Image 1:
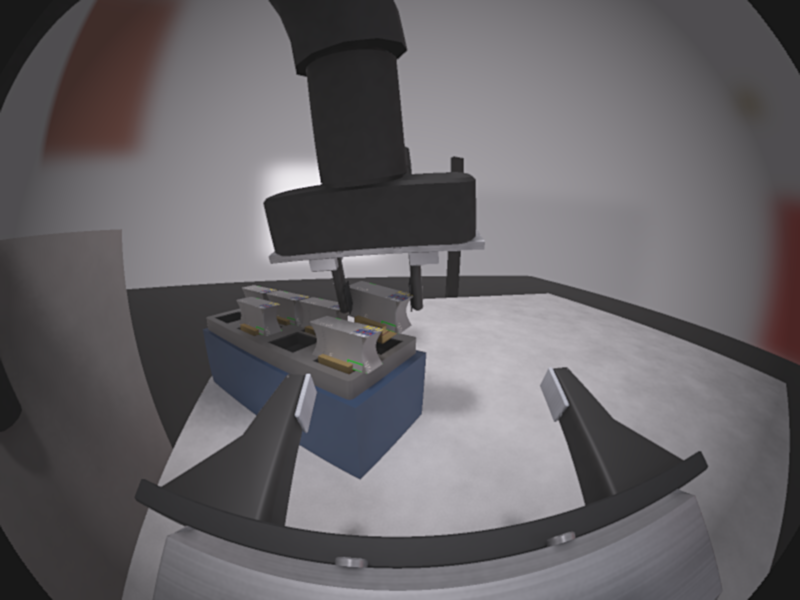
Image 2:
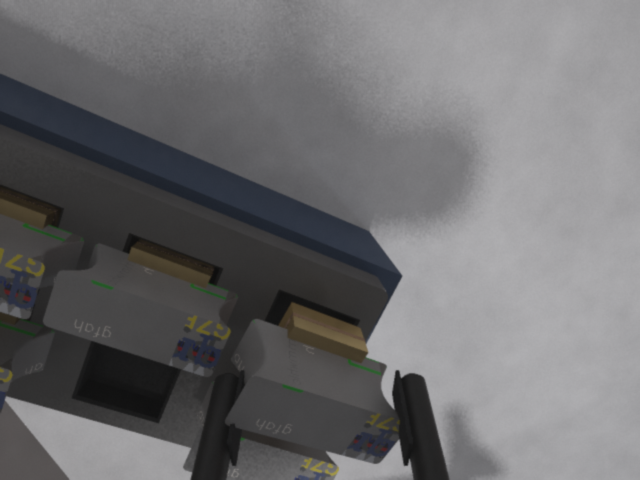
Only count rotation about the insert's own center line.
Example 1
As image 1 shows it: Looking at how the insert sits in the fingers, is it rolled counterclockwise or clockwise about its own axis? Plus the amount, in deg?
clockwise, 28.3°
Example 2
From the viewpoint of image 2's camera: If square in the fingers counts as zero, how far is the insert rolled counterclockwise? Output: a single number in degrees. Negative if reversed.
-28.3
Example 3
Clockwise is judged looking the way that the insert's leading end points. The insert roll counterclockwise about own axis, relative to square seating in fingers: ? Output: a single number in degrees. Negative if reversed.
-28.3
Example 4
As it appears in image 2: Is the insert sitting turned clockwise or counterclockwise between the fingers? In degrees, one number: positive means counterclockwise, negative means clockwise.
-28.3
